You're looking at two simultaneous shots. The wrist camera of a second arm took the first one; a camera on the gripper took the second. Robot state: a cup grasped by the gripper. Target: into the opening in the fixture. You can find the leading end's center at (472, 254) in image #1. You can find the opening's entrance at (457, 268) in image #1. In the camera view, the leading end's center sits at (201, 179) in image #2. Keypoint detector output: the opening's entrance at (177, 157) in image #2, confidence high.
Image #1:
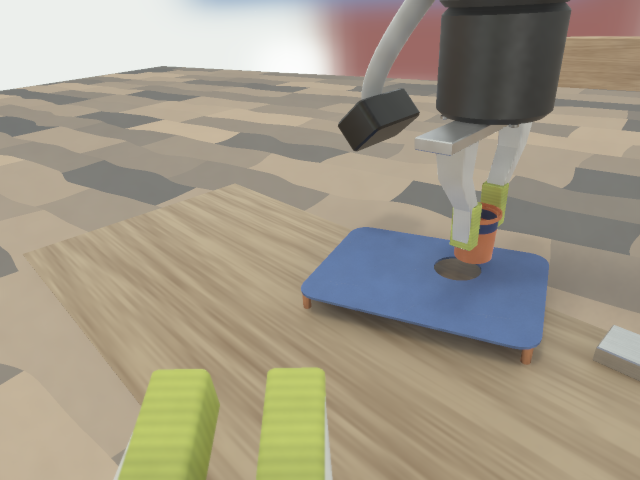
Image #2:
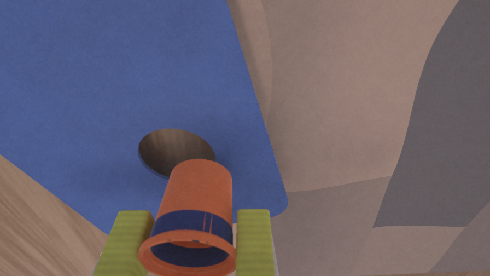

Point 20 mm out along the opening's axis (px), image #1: (460, 240)
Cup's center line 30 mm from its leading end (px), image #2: (189, 261)
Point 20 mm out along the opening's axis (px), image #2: (165, 202)
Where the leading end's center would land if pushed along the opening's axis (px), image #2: (203, 166)
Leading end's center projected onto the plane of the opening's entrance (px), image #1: (471, 264)
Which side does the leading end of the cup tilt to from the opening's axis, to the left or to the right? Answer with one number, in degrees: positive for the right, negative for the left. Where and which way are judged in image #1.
0
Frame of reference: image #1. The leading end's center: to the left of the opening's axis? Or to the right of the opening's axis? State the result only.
Right
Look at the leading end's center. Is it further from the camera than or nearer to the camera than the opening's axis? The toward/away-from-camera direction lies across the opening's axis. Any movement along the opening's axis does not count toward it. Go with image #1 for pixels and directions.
Further
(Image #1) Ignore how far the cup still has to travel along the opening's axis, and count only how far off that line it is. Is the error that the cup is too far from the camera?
Yes
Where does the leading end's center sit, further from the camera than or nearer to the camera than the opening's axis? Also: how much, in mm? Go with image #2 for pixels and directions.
Further, 2.0 mm
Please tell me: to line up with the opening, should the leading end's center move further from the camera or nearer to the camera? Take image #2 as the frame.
Nearer
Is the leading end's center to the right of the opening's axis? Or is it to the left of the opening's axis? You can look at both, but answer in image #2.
Right
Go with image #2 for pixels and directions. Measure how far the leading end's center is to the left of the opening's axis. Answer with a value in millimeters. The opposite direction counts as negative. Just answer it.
-10.6
